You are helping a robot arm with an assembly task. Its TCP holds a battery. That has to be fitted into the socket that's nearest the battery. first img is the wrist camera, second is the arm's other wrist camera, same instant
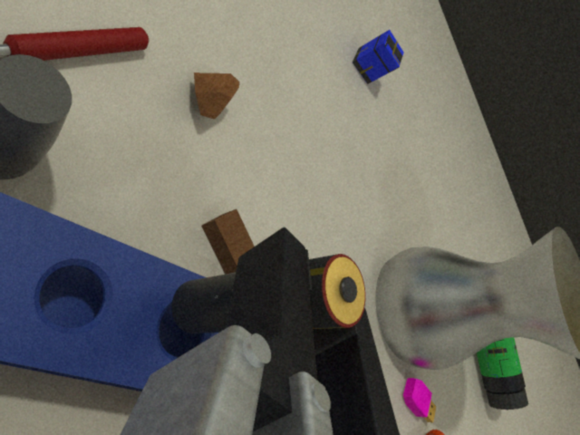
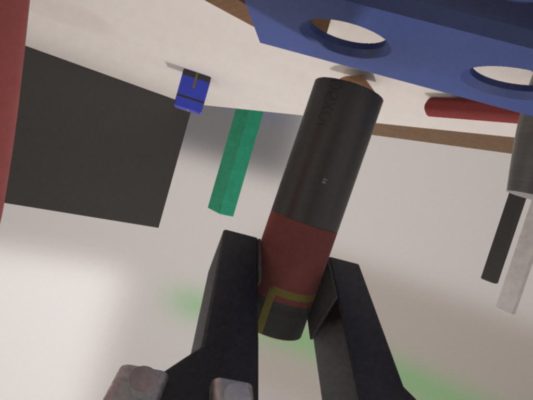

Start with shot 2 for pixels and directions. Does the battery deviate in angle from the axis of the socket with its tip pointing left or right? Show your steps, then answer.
Tip at (349, 89)
50 mm back along its center line: (286, 272)
If it were straight, that would be at (293, 273)
The difference has a component of 7.1 px left
At about 3.8 px/mm, that's 7.1 / 3.8 = 1.9 mm
Its tail end leans asin(1.9 / 50) = 2° that way, so its tip points right
Answer: right

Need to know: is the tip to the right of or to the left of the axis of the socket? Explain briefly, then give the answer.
Tip at (349, 89), socket at (344, 40)
Gap along the axis ≈ 9.7 mm
Pushed straight in, it lands at (360, 53)
Its miss has a component of 19.0 px right
Scale that way ≈ 4.04 px/mm
Offset = 19.0 / 4.04 = 4.7 mm
Answer: right

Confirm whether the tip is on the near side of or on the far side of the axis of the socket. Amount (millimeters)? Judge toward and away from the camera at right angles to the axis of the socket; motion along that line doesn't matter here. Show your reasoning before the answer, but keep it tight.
Shot 2: tip at (349, 89), socket at (344, 40)
Shot 1: tip at (193, 306), socket at (185, 329)
Let g be the gap along the axis, d the offset away from shot 2's camera, and s the offset to the right in shot 2
s ≈ 4.7 mm
In shot 2 it looks 11.2 mm out along the axis: 0.95 g + 0.31 d - 0.01 s = 11.2
In shot 1 it looks -7.6 mm across the axis (down is positive): -0.95 d - 0.33 s = -7.6
Solving: g = 9.8 mm, d = 6.4 mm
Answer: far side, 6.4 mm

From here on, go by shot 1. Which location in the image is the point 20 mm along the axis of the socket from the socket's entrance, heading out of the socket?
(218, 326)

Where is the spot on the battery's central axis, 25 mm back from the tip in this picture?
(241, 301)

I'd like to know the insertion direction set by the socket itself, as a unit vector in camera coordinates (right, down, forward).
[-0.71, 0.23, 0.67]

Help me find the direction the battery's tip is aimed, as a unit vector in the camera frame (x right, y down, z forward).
[-0.73, 0.20, 0.65]

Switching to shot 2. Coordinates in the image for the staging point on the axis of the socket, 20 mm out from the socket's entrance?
(320, 120)

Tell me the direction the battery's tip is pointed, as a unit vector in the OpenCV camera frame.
[0.32, -0.95, -0.06]

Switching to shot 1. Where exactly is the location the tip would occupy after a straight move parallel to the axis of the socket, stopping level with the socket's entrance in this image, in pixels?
(179, 308)

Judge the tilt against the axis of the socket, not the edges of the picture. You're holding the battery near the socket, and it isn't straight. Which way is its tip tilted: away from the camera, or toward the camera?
toward
